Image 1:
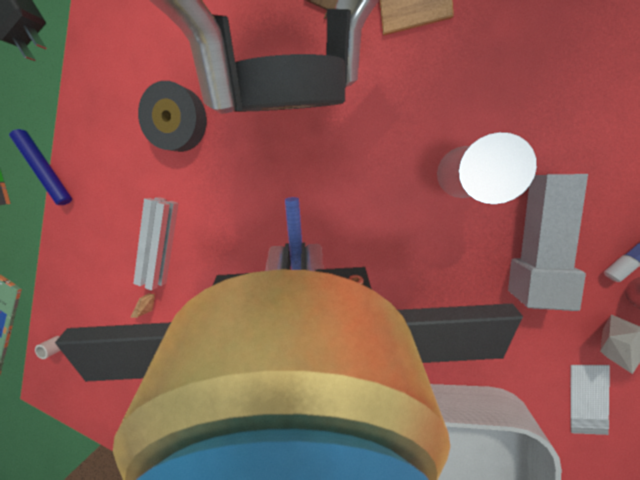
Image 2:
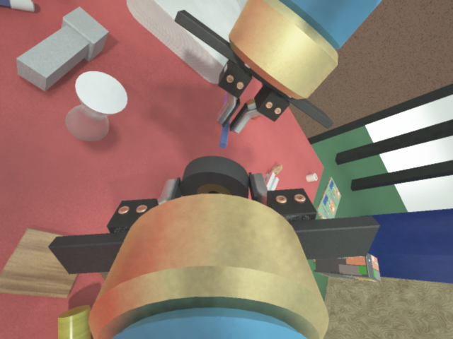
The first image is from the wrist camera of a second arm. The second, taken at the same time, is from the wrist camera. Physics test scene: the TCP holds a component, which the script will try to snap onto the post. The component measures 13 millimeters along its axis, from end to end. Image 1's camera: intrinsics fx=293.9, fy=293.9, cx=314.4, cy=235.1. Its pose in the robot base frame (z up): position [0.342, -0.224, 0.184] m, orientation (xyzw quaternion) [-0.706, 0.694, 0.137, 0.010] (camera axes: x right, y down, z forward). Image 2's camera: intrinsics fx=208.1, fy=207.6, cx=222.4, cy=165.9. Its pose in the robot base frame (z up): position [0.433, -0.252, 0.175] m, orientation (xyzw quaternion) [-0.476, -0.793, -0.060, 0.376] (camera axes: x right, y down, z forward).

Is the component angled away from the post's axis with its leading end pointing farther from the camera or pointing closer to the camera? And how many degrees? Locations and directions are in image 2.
2 degrees closer
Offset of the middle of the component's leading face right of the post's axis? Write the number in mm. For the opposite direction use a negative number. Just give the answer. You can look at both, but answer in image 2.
-0.7
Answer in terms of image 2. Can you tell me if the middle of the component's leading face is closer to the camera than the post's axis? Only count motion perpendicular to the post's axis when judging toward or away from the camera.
Yes
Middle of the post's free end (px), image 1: x=291, y=199
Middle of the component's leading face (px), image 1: x=288, y=107
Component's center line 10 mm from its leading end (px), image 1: x=285, y=76
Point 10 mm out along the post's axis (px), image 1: x=289, y=175
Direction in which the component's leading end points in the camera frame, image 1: [0.07, 0.93, 0.37]
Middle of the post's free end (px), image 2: x=222, y=145
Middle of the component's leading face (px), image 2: x=216, y=177
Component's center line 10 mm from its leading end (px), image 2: x=214, y=190
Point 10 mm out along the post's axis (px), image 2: x=221, y=154
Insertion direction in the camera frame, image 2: [0.10, -0.71, 0.69]
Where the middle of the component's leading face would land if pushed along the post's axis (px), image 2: x=222, y=143
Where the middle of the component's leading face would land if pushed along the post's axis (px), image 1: x=295, y=200
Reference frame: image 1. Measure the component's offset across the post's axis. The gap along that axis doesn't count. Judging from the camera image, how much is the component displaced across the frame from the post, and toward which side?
1.5 mm toward the right
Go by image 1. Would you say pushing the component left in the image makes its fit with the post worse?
No
